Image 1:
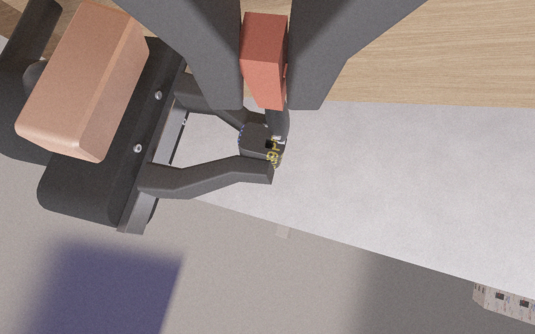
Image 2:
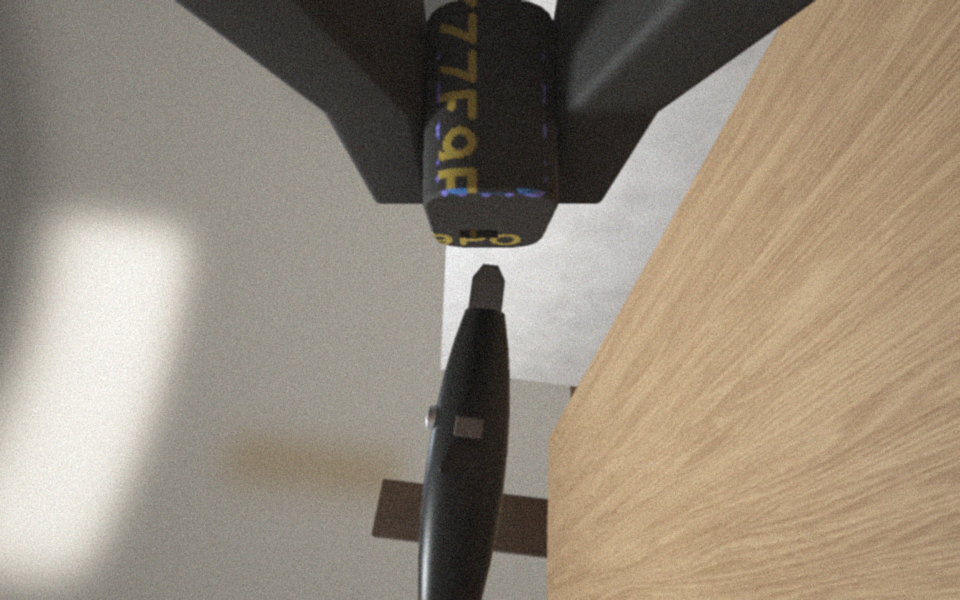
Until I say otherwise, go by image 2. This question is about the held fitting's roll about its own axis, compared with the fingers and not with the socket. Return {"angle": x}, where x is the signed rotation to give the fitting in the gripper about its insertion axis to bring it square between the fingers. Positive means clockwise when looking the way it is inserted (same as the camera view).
{"angle": -11}
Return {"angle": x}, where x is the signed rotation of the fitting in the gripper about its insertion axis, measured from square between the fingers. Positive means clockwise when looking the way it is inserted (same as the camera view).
{"angle": 11}
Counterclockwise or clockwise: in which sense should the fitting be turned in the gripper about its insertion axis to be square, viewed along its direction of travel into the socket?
Counterclockwise
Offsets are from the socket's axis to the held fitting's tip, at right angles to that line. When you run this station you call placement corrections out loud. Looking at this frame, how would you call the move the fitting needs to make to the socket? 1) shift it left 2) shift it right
1
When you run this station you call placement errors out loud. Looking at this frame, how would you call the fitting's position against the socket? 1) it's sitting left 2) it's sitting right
2
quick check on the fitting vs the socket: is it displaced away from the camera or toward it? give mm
away from the camera, 6.3 mm
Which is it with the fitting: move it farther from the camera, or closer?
Move it closer to the camera, 6.3 mm.
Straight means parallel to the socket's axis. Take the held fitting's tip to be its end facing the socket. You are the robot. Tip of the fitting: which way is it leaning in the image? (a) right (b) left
a
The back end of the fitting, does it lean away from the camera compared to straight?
No
